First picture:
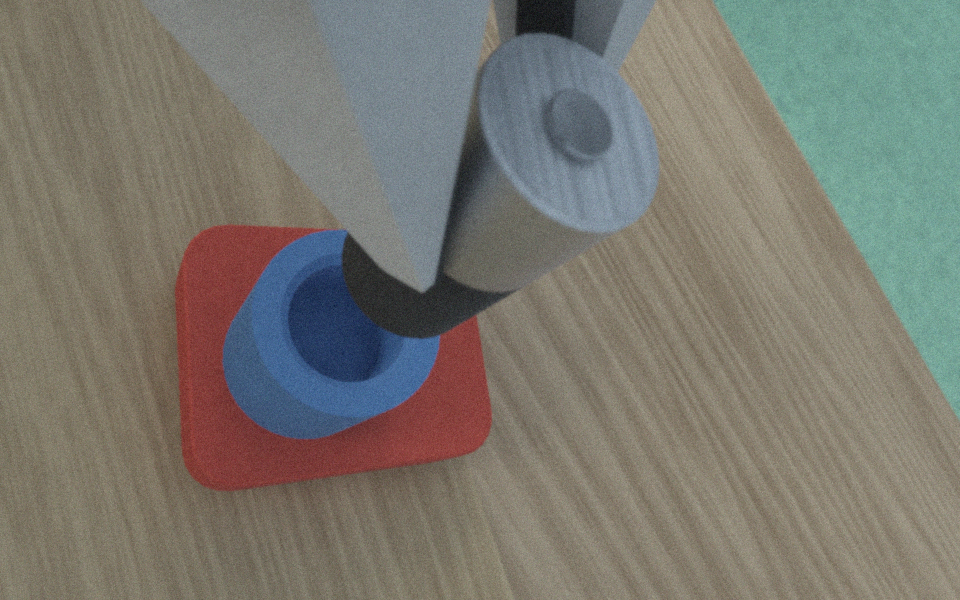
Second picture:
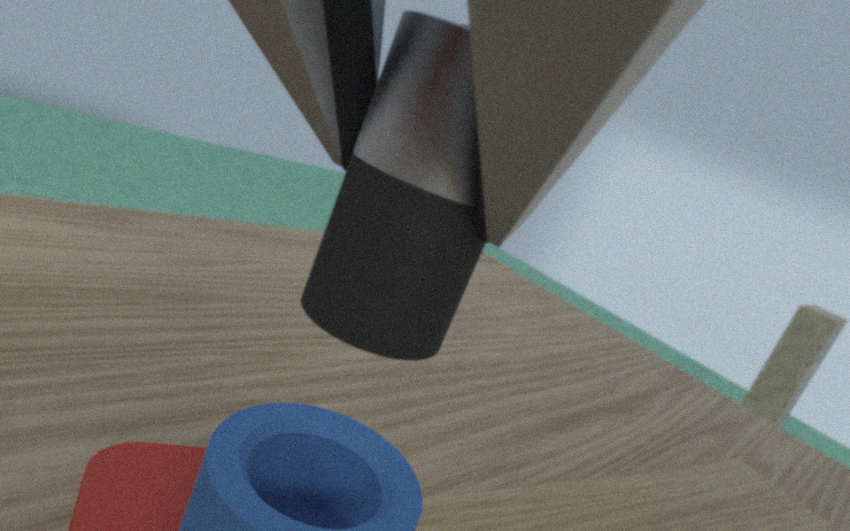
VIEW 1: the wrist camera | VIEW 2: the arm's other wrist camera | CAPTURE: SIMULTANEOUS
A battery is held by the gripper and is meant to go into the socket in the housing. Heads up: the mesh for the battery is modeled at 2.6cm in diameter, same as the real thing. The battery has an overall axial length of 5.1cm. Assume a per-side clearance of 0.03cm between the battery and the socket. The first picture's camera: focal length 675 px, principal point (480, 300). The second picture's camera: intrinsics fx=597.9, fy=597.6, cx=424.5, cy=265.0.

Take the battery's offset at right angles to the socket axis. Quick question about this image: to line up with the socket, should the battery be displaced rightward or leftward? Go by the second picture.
It should be displaced rightward.

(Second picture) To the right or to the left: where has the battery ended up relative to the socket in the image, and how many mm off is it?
To the left, 1 mm

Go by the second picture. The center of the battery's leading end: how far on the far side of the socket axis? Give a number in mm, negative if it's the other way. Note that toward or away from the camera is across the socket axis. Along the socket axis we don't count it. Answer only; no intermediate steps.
1
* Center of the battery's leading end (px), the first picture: (411, 269)
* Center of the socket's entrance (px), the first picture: (352, 319)
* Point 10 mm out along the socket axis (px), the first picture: (367, 306)
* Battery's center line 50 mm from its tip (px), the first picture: (576, 128)
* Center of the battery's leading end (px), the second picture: (371, 322)
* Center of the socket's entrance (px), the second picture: (319, 468)
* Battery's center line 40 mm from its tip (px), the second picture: (457, 104)
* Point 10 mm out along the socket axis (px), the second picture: (337, 424)
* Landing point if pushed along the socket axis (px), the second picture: (315, 464)
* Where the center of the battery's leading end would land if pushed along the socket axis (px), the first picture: (356, 316)
